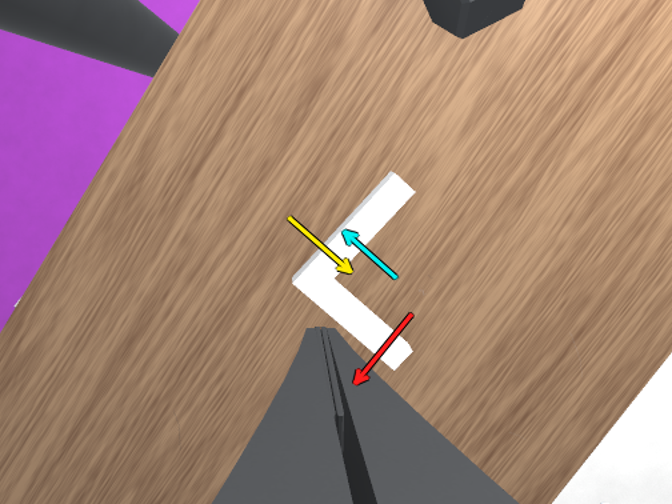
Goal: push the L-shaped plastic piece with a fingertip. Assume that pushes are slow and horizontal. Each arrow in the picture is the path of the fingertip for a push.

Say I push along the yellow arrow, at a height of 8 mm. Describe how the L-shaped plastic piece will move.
It slides along with almost no turn.
